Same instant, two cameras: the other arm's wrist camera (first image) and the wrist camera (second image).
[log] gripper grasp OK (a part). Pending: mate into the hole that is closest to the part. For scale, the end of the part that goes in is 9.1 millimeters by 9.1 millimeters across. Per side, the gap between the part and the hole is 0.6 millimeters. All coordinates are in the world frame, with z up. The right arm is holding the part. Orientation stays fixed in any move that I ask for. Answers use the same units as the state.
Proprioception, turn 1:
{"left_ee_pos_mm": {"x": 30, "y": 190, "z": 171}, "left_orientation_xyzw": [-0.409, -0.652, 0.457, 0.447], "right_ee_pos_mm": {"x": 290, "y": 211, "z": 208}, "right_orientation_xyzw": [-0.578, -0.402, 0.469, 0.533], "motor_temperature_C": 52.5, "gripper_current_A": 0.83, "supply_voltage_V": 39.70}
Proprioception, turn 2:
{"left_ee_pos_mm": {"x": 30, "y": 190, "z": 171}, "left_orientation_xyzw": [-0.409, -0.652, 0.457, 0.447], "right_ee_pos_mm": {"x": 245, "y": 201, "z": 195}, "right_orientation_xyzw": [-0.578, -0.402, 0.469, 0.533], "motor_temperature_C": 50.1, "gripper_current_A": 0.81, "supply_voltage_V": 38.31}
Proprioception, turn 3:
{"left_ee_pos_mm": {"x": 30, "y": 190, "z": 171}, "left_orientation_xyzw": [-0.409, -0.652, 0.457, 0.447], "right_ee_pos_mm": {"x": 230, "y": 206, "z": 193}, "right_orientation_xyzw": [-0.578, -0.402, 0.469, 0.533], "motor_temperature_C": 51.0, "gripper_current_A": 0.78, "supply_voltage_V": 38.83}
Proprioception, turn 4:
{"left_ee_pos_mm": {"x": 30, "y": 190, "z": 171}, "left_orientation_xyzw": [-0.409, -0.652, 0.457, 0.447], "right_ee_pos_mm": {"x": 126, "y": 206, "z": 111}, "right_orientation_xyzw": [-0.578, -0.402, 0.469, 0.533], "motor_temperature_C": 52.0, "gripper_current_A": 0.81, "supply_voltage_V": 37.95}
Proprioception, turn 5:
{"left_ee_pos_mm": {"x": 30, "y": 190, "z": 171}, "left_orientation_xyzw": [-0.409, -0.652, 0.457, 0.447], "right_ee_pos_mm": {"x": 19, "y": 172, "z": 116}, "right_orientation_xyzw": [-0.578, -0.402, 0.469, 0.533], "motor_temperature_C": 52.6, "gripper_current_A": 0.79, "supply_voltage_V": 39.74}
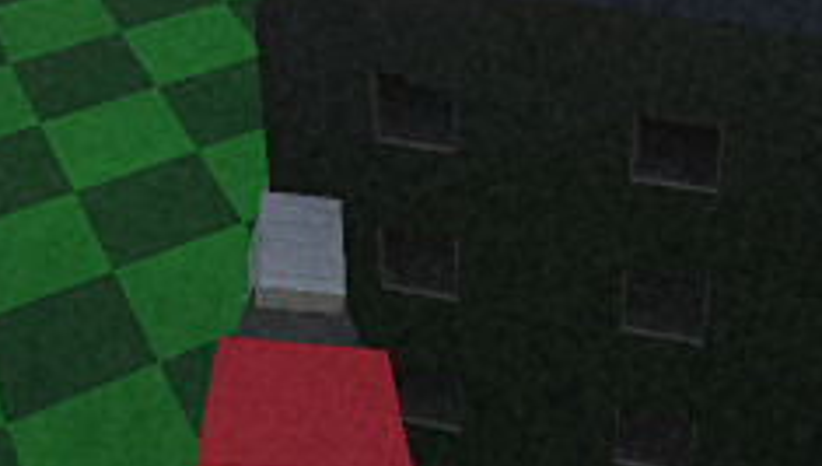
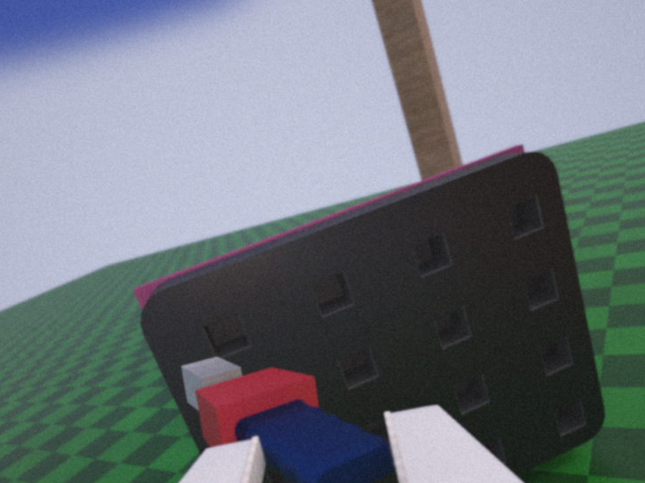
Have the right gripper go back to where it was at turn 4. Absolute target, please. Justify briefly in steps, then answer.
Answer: Now at {"x": 19, "y": 172, "z": 116}
Move by {"x": 107, "y": 34, "z": -5}
x: 19 + 107 = 126
y: 172 + 34 = 206
z: 116 - 5 = 111
Final answer: {"x": 126, "y": 206, "z": 111}

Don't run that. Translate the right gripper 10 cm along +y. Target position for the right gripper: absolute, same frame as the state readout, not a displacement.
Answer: {"x": 19, "y": 272, "z": 116}

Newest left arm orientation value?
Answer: [-0.409, -0.652, 0.457, 0.447]
